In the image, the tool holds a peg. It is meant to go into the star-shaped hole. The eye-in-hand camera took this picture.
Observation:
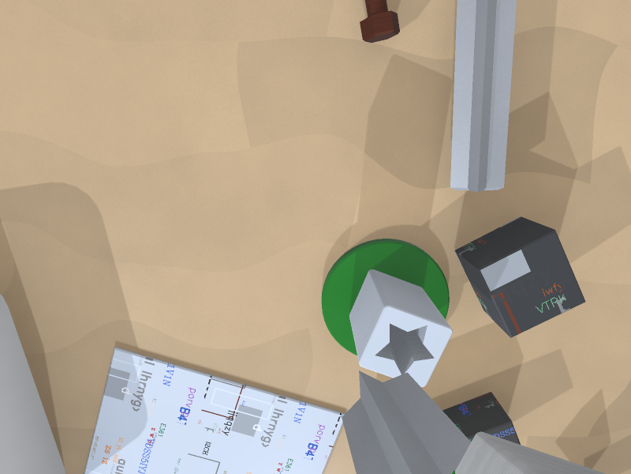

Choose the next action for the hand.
Tilt the peg's back end 7.2° to the left and 14.5° away from the viewer, pivoting on its leading end. Move the peg 12.3 mm to the right and 10.8 mm away from the viewer. Then guide it straight in.

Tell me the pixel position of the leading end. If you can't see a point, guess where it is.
(380, 404)

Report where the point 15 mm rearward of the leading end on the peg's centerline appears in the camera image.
(394, 429)

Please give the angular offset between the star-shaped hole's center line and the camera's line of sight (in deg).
31.3°

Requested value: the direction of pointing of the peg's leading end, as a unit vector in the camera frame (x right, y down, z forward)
[-0.04, 0.04, 1.00]

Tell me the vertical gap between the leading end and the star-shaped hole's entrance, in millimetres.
38.9 mm

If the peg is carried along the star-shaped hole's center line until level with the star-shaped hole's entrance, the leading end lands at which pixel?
(362, 332)

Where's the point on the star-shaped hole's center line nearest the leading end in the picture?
(439, 424)
